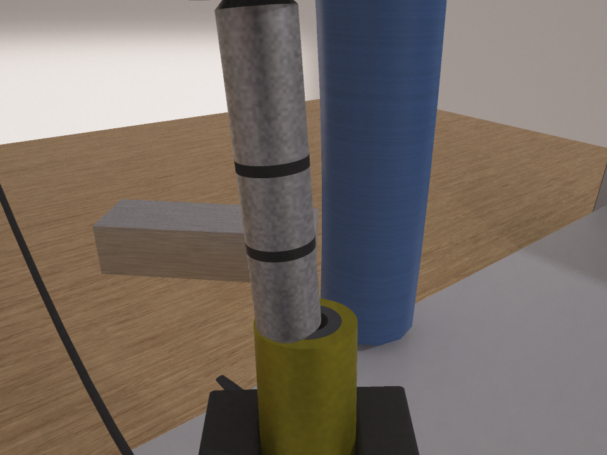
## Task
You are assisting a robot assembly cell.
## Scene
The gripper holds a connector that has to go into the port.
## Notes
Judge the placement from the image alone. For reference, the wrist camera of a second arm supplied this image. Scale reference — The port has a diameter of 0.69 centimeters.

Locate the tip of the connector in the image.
(289,330)
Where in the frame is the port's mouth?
(305,320)
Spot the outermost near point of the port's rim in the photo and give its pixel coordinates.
(306,332)
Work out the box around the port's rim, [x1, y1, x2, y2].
[282, 310, 328, 332]
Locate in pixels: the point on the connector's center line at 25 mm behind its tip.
(262,63)
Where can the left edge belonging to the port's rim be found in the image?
(282,321)
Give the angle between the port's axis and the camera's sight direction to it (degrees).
61.1°
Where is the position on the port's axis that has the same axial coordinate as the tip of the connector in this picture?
(303,244)
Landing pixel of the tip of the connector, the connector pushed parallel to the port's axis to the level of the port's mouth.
(293,432)
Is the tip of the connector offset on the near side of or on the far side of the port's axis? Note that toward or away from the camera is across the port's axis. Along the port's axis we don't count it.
near side
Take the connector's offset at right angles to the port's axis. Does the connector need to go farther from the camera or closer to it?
Farther from the camera, by 24.0 mm.
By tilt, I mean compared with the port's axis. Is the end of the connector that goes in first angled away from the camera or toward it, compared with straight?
away
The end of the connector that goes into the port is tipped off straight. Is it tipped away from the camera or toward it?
away
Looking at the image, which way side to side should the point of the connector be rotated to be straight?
Left
